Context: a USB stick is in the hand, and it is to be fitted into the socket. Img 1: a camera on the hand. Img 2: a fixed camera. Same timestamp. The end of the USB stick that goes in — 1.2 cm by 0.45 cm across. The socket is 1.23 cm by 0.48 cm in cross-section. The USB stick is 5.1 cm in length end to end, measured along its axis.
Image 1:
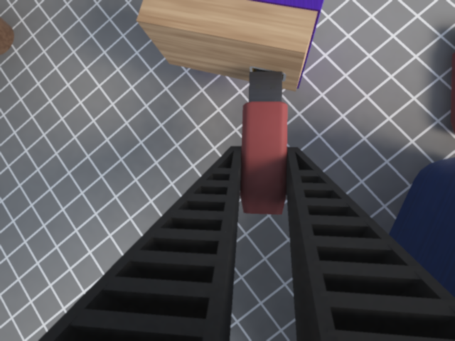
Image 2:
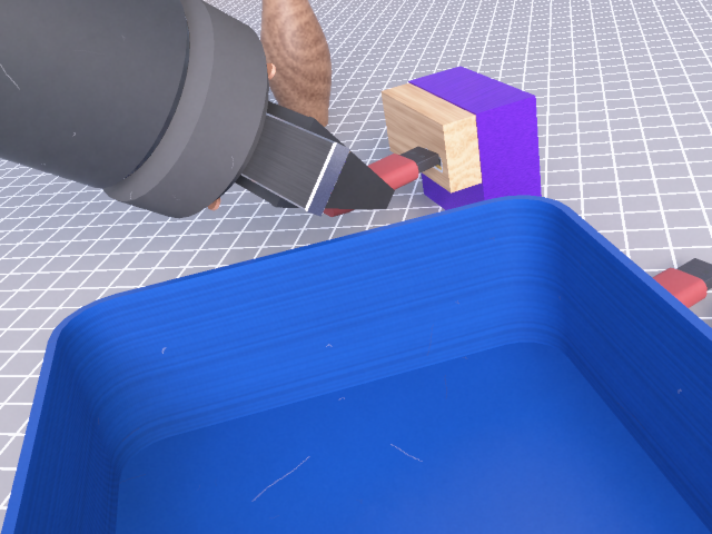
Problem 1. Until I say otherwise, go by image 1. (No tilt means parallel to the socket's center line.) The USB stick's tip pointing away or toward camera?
away
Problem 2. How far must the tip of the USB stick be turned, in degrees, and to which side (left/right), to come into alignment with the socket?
15 degrees, right
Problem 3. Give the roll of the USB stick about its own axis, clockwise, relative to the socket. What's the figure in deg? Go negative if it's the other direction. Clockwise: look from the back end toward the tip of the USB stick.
4
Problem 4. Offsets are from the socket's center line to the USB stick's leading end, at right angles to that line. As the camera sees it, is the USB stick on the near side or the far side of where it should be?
the near side
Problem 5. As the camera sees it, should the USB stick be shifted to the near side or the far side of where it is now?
the far side
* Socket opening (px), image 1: [267, 73]
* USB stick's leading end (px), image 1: [265, 74]
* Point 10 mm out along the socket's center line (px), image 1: [260, 98]
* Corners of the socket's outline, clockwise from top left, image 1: [251, 67], [283, 74], [282, 80], [252, 73]
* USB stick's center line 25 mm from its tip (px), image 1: [264, 139]
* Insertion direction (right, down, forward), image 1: [0.29, -0.96, 0.05]
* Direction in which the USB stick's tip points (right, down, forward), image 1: [0.03, -1.00, 0.08]
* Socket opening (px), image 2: [434, 160]
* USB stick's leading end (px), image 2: [429, 154]
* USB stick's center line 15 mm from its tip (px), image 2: [399, 168]
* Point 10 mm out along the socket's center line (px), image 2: [411, 167]
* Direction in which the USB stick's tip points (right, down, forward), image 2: [0.79, -0.42, 0.45]
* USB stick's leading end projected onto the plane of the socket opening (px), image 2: [432, 153]
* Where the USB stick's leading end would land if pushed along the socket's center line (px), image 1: [266, 70]
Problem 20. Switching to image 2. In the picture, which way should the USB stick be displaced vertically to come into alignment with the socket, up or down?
Down
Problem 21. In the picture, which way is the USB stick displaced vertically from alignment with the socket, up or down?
Up
